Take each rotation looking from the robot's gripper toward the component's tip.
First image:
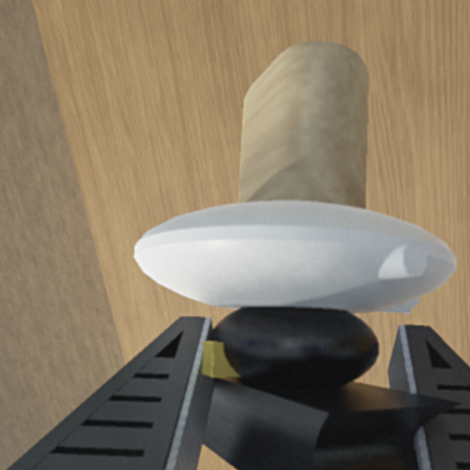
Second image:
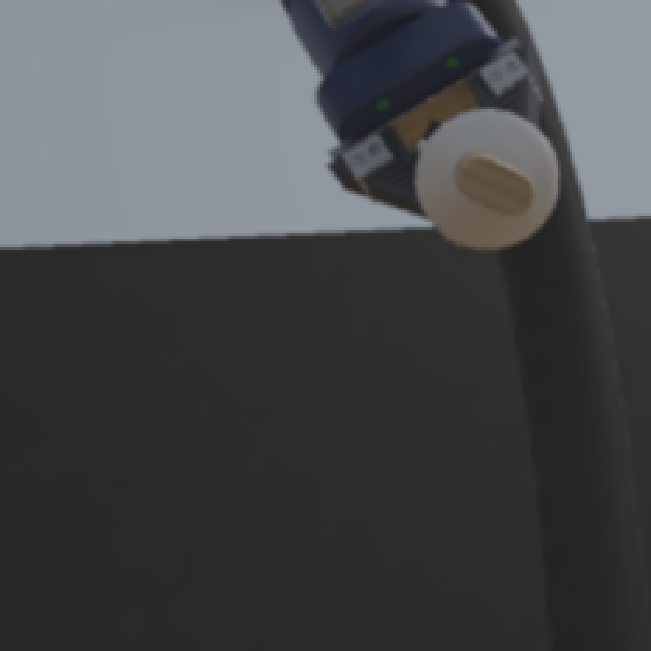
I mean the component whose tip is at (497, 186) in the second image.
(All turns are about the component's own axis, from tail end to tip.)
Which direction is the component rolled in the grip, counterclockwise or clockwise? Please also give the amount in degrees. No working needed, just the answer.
Clockwise, 31°
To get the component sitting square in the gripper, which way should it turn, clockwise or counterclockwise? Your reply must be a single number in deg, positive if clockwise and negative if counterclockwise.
-31
